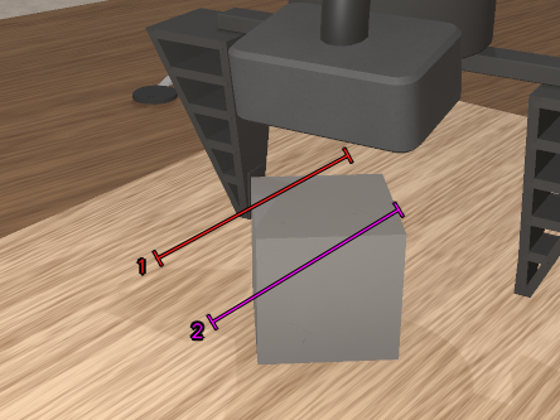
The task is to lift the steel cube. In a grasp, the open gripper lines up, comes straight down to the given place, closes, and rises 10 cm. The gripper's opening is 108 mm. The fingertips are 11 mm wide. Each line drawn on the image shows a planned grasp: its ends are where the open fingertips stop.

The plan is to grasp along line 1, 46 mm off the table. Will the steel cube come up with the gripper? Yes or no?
No
